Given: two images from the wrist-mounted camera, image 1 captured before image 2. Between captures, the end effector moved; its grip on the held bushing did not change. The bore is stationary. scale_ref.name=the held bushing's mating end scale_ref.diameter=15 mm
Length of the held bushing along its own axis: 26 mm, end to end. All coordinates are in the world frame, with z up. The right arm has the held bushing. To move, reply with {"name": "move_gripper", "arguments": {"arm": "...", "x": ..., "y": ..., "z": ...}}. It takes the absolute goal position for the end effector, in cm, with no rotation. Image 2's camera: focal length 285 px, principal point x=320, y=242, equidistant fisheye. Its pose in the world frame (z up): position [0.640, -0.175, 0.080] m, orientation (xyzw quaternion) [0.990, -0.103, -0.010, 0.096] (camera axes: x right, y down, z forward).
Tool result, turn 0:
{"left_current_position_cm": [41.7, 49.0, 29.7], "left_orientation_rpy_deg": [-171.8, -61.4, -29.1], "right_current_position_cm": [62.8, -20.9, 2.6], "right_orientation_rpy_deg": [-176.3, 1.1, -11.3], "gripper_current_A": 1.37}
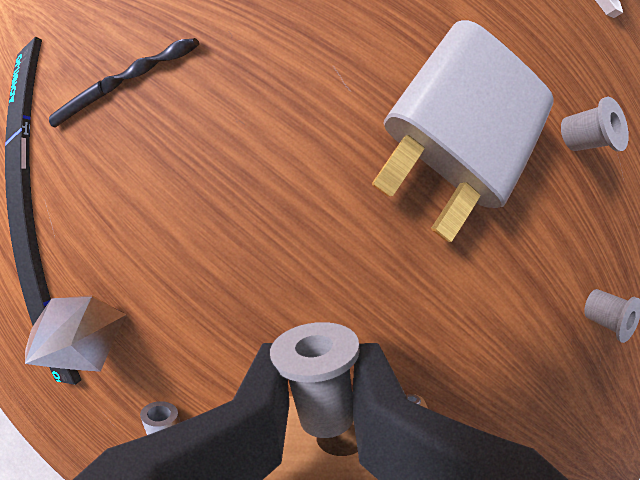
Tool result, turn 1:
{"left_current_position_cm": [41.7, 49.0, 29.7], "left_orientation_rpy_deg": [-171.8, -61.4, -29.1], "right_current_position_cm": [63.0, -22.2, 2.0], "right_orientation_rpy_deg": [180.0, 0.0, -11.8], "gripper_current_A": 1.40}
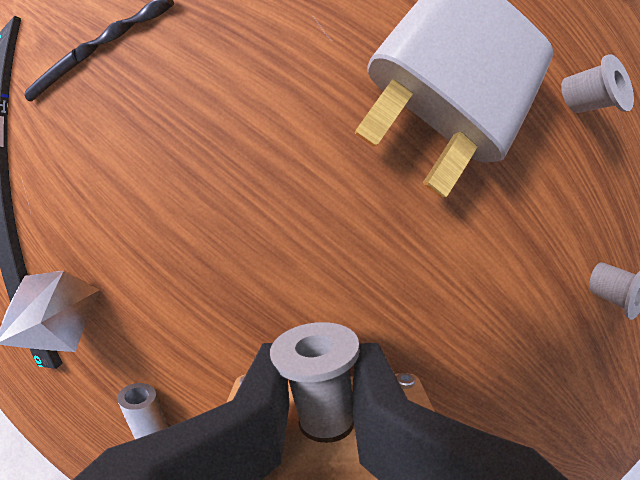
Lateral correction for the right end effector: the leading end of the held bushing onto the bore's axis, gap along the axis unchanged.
{"name": "move_gripper", "arguments": {"arm": "right", "x": 63.0, "y": -22.2, "z": 2.0}}
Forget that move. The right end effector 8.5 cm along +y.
{"name": "move_gripper", "arguments": {"arm": "right", "x": 63.0, "y": -13.7, "z": 2.0}}
